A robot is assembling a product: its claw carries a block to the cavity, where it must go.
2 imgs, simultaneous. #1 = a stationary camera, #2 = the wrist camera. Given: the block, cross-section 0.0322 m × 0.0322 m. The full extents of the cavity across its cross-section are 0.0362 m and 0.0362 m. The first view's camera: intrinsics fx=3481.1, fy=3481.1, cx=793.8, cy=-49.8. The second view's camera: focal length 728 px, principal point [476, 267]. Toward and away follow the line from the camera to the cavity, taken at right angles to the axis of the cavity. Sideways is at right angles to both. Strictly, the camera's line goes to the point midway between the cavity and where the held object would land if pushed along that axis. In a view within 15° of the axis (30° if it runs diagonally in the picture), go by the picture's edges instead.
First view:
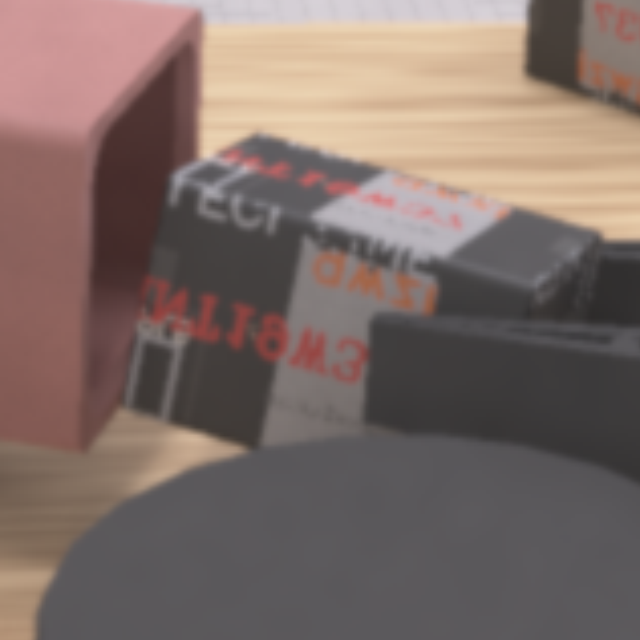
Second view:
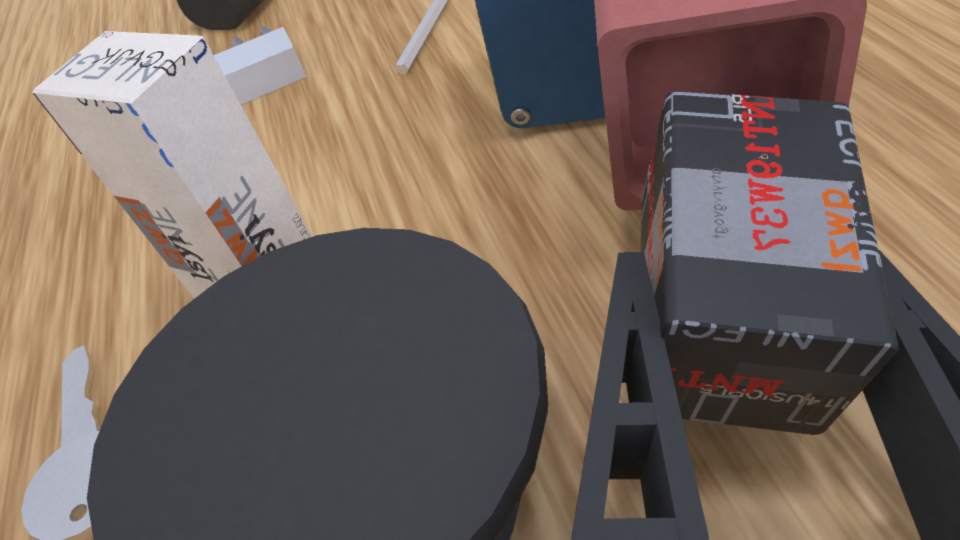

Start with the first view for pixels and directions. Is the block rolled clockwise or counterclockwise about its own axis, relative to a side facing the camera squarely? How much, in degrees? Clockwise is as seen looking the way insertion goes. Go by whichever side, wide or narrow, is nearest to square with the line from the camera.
counterclockwise, 19°
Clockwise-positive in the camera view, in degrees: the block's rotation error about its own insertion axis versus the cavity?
11°
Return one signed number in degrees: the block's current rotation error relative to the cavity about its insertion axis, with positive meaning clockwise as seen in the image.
11
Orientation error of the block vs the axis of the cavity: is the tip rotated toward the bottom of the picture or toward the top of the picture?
up
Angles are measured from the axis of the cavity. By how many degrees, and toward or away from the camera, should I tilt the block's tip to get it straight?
3 degrees, toward the camera.
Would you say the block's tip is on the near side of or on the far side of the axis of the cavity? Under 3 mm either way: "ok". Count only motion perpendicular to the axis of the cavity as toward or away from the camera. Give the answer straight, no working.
far side
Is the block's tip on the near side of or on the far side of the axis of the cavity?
far side
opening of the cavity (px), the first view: [143, 225]
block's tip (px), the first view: [190, 266]
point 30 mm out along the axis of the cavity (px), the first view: [367, 260]
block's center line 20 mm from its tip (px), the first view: [332, 309]
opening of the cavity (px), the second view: [724, 117]
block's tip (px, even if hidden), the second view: [735, 158]
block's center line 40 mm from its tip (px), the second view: [748, 333]
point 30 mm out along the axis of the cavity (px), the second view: [751, 224]
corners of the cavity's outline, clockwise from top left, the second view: [624, 51], [836, 19], [811, 175], [636, 194]
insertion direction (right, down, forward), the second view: [0.07, -0.75, 0.66]
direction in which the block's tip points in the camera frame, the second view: [0.15, -0.81, 0.57]
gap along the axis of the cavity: 6 mm
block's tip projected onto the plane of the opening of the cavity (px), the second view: [730, 138]
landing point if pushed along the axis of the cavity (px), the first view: [146, 259]
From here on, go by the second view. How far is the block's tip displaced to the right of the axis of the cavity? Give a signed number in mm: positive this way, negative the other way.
0
